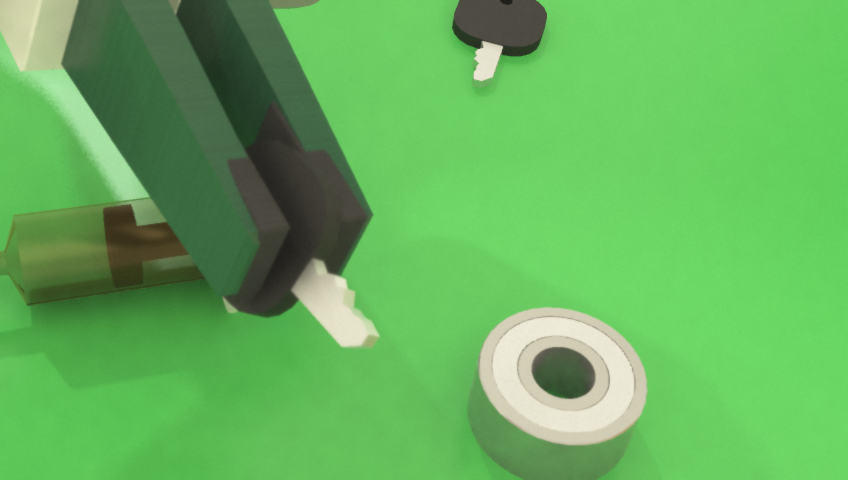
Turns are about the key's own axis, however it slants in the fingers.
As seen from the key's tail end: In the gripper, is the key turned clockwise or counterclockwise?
Counterclockwise
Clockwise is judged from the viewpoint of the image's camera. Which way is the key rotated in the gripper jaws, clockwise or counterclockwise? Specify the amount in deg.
Clockwise, 24°
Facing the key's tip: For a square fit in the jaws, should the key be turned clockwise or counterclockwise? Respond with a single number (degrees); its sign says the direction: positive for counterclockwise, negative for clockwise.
24
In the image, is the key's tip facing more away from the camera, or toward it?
Toward
